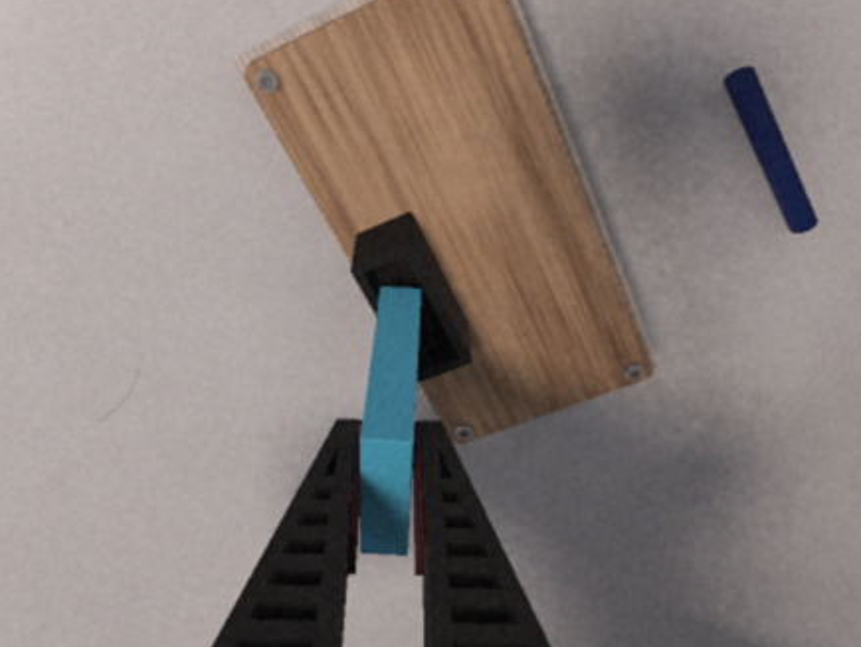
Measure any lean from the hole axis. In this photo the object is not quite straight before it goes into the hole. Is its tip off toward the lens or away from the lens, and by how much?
Toward the lens, 2.3°
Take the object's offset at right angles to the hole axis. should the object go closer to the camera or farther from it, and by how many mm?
closer to the camera, 7 mm
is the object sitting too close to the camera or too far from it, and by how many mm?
too far from the camera, 7 mm
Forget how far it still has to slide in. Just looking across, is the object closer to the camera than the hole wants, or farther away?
farther away
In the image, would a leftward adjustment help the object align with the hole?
No
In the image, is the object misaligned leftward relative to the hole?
Yes
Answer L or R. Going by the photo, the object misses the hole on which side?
L
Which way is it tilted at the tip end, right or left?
right
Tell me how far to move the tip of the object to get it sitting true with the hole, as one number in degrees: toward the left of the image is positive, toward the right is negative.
1.8°
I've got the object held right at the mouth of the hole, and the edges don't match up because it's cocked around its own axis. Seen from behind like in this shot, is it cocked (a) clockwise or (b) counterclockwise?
a
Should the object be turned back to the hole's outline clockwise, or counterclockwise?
counterclockwise
